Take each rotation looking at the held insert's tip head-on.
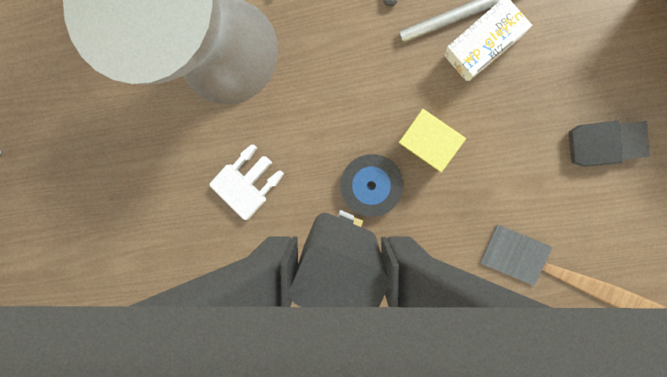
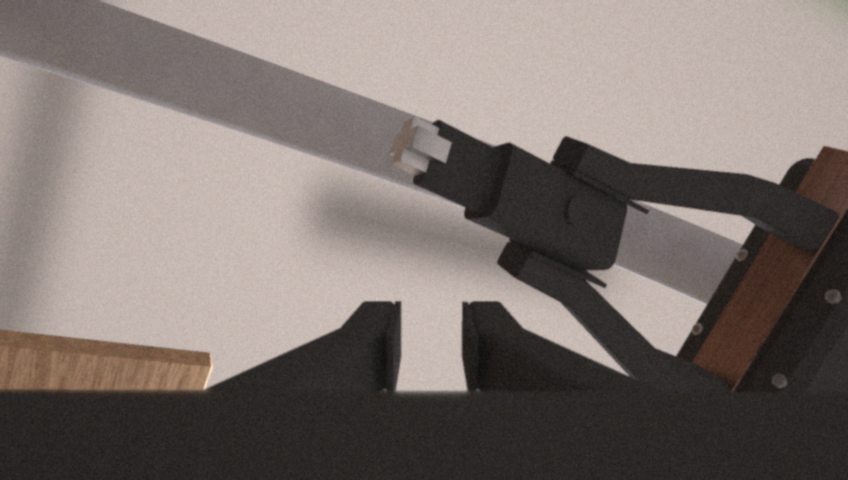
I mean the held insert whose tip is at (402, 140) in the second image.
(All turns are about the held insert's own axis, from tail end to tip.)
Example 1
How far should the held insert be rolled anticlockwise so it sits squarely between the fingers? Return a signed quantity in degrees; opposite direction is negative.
-23
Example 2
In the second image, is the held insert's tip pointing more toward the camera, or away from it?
Toward
